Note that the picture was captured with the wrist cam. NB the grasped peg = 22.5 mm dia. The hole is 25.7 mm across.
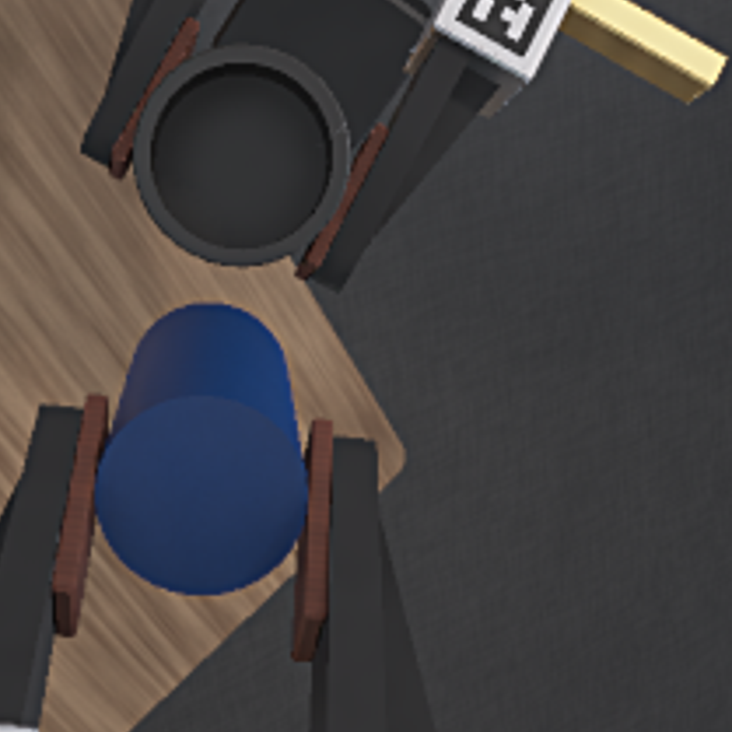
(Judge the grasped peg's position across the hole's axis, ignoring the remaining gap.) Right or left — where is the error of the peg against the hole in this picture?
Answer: Left

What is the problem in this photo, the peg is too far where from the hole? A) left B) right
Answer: A

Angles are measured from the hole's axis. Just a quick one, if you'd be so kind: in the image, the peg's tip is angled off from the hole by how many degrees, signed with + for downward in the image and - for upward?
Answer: -10°

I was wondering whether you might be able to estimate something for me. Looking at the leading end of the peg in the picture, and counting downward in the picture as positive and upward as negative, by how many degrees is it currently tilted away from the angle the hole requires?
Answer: -10°

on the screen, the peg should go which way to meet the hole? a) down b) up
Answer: b

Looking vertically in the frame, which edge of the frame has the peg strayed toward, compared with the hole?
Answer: The bottom edge

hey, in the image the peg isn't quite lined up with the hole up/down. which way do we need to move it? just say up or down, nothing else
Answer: up
